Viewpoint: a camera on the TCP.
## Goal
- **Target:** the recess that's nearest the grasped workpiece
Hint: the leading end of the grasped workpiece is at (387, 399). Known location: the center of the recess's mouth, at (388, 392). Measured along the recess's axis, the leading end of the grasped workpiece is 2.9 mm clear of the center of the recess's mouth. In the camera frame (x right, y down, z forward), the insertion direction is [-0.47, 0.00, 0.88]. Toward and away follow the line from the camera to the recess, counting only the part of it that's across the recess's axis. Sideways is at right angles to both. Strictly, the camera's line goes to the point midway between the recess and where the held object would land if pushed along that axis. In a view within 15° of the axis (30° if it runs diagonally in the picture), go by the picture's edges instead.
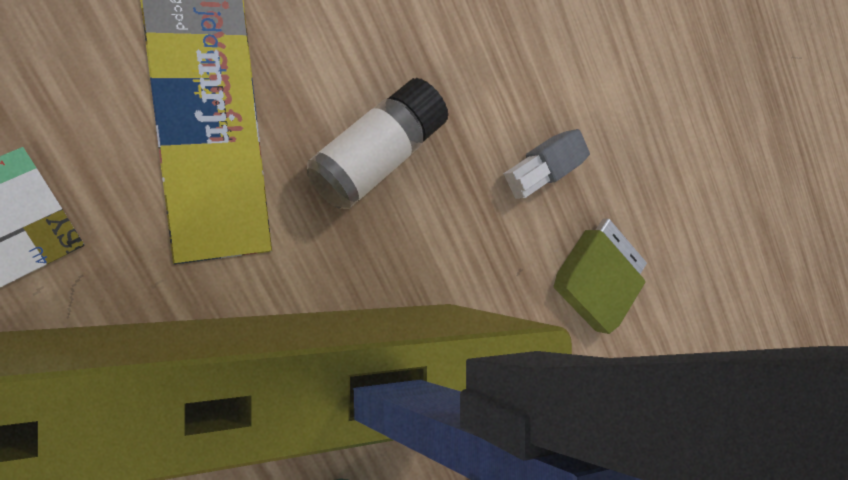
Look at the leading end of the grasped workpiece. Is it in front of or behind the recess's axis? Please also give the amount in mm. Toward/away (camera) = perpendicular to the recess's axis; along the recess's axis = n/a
1.0 mm in front
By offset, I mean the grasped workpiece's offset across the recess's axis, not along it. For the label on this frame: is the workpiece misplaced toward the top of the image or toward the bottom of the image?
Bottom
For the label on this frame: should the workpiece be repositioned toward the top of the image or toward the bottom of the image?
Top
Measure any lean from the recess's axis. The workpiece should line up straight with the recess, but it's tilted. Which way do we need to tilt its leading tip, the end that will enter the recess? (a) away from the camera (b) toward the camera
b
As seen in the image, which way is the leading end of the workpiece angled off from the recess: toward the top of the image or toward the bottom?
bottom
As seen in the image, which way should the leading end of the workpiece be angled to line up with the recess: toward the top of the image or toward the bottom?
top
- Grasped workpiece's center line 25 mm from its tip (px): (435, 417)
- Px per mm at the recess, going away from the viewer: 3.5
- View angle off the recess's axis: 28°
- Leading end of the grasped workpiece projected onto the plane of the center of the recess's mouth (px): (382, 396)
